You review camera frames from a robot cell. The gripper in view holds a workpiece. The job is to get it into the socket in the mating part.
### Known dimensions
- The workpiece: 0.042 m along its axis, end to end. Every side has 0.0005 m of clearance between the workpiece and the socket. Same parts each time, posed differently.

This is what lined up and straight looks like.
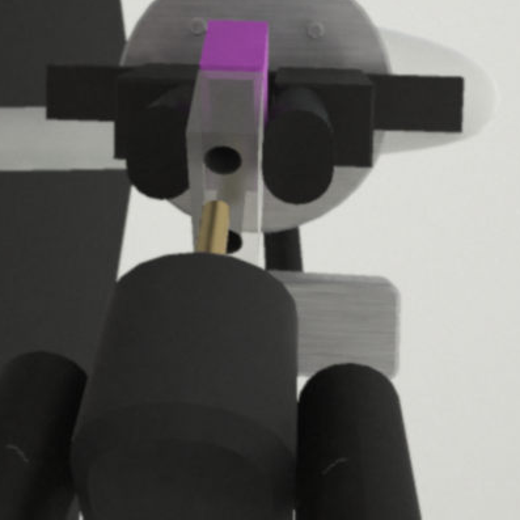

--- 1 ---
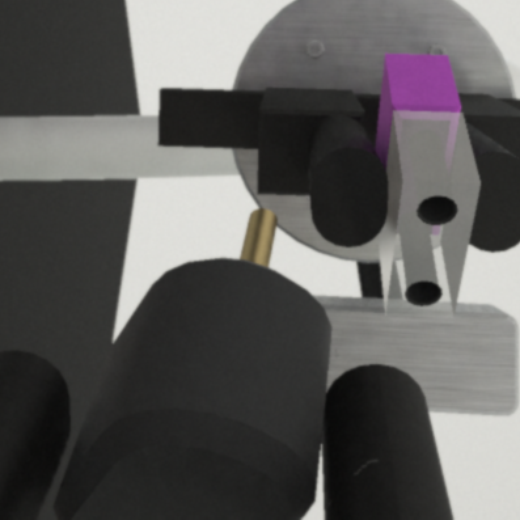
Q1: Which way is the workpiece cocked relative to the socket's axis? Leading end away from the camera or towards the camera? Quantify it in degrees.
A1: 0°
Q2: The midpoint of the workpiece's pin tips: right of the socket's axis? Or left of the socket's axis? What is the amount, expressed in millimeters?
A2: 31 mm left
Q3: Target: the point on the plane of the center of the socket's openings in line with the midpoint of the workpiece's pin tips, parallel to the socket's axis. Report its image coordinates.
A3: (238, 245)

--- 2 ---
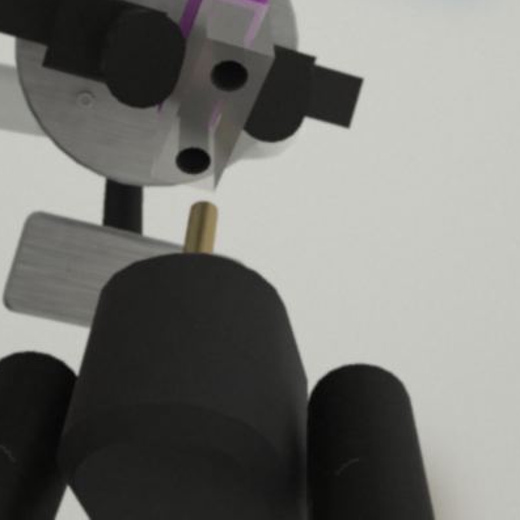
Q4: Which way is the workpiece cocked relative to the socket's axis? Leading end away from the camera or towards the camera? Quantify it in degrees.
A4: 1° towards
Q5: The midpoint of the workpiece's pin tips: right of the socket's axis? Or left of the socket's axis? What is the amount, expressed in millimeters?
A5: 1 mm right
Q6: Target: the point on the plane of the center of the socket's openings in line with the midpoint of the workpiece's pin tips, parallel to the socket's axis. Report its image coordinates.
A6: (218, 176)

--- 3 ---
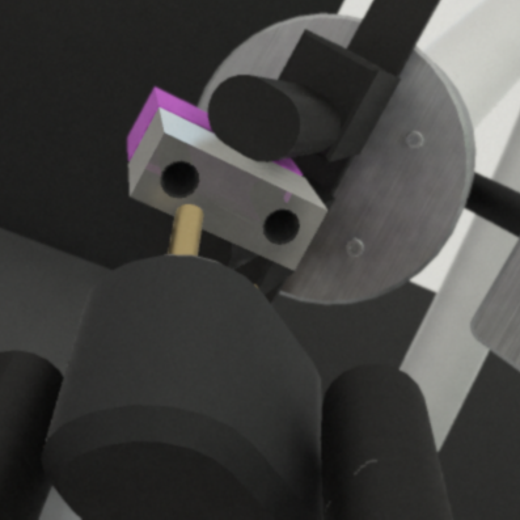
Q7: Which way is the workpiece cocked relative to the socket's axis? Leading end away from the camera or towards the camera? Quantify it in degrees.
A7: 20° towards
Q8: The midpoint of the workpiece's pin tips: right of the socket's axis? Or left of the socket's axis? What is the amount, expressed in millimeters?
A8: 4 mm left
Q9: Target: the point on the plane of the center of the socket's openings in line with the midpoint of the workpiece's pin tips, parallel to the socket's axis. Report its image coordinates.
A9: (216, 243)

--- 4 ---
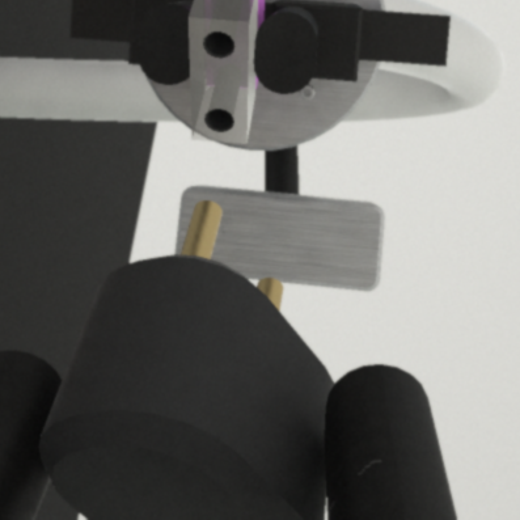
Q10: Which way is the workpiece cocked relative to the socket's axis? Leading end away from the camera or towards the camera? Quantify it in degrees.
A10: 2° towards
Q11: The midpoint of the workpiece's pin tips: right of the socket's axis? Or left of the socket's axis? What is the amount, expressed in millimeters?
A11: 9 mm right
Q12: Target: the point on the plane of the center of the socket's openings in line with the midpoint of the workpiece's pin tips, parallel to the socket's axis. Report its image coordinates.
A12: (265, 90)

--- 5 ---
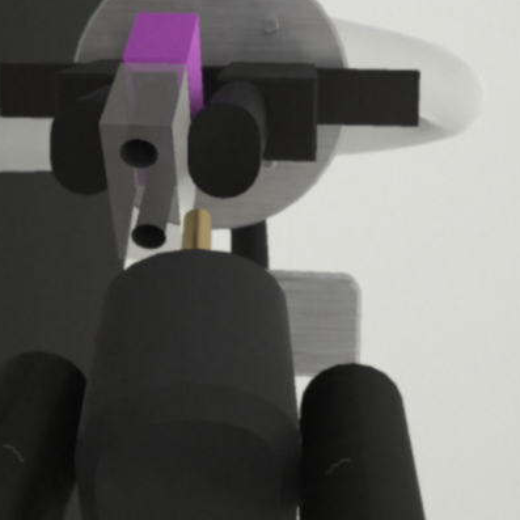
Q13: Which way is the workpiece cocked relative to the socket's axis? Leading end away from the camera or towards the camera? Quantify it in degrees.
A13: 6° away
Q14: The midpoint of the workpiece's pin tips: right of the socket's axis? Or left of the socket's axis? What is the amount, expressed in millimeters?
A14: 11 mm right
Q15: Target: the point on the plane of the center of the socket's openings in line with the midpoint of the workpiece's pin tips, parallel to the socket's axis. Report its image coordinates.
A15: (204, 219)

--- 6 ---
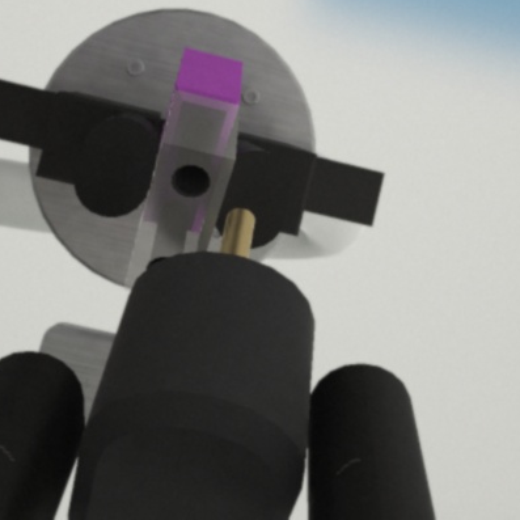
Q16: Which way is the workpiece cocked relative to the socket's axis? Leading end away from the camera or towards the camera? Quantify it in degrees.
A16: 5° towards
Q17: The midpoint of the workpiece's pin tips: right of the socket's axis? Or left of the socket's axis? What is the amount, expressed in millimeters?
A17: 9 mm right
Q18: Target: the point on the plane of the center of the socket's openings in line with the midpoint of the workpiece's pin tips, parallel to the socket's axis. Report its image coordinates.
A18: (230, 241)

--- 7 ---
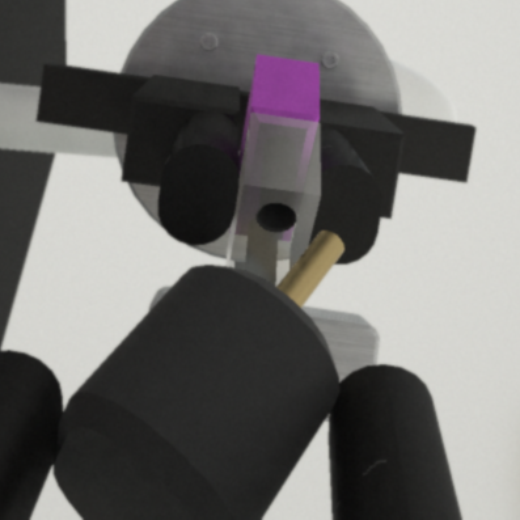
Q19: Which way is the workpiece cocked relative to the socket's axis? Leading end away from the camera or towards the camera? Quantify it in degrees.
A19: 4° towards
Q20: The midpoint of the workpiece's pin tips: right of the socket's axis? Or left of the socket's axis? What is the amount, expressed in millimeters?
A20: 7 mm right
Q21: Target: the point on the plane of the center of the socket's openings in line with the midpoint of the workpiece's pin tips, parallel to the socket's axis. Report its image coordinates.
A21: (310, 250)
